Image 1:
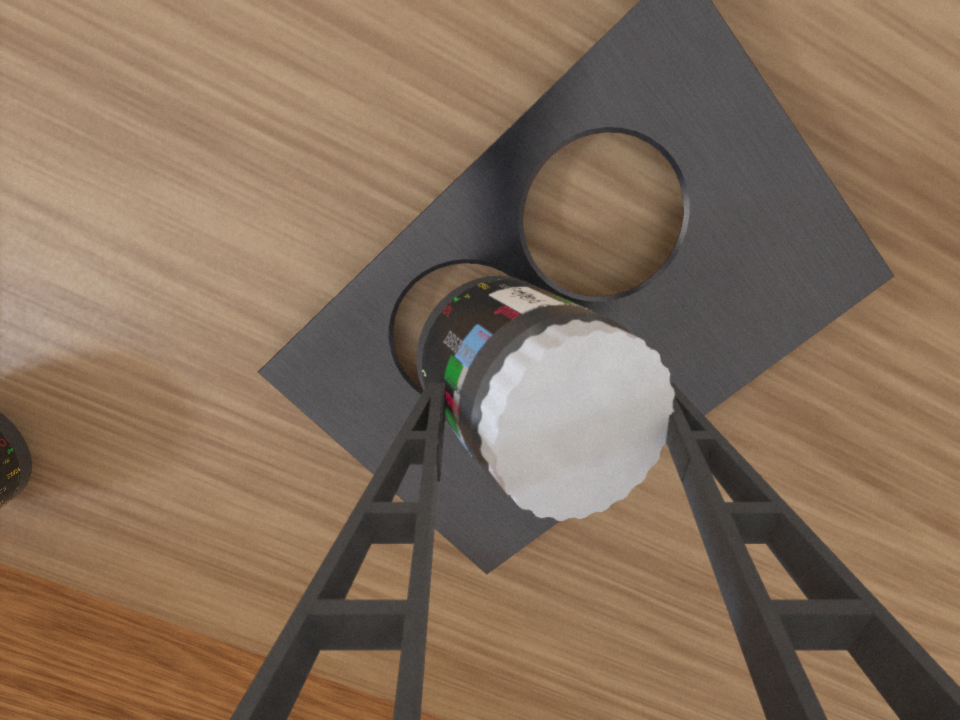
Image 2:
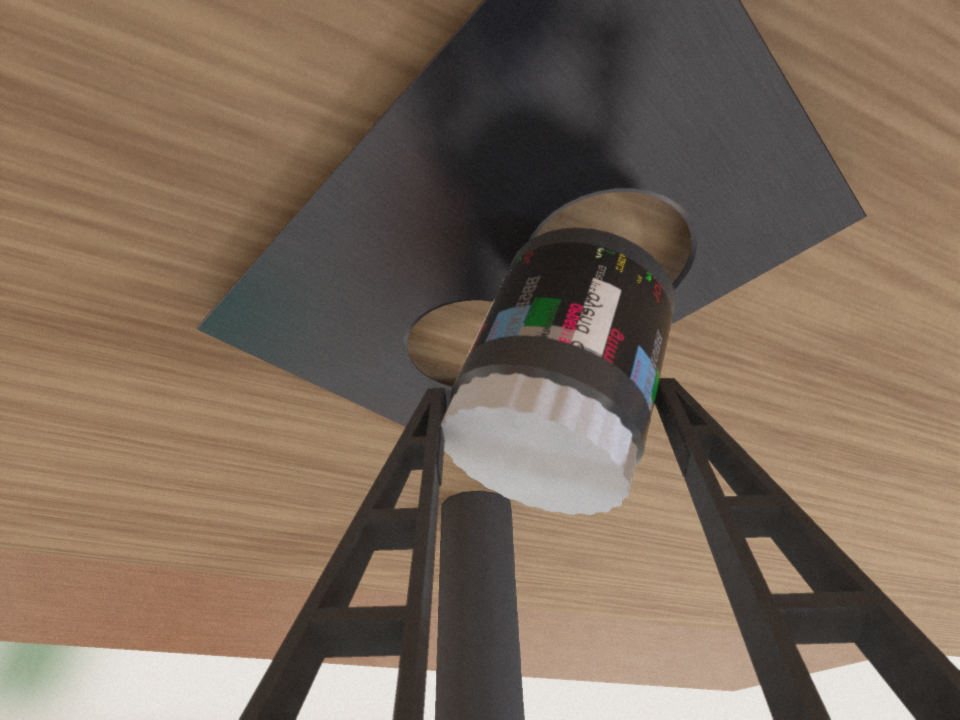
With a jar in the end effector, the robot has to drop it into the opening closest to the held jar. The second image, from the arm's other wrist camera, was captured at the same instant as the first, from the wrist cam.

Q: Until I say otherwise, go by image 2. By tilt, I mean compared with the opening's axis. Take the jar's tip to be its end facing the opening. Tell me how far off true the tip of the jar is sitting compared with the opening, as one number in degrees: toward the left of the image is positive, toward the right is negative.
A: -21°
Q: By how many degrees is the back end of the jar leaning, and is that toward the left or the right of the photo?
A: 21°, toward the left.
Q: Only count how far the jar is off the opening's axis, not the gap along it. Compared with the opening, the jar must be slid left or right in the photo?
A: Right
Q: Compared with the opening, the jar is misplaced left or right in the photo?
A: Left
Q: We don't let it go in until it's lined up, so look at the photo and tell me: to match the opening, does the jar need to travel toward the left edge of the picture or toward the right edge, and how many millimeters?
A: Toward the right edge, 9.3 mm
